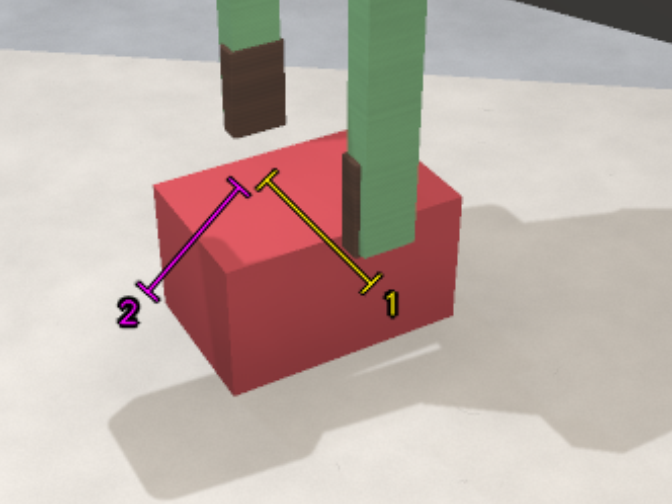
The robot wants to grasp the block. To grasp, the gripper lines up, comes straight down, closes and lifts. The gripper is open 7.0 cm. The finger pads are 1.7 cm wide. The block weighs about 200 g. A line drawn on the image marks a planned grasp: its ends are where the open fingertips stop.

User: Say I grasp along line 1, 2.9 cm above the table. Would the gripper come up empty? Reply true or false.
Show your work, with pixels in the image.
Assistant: Open fingertips: [266, 179] and [371, 283]
Way in: clear.
The fingers overlap it by 1.9 cm from their tips.
Width at the pads: 5.4 cm
Once gripped, the pads press on it head-on.
Weight: about 200 g
Center of mass: [307, 252], 0.6 cm horizontally from the middle of where it's gripped
The pads can hold that.
Answer: false
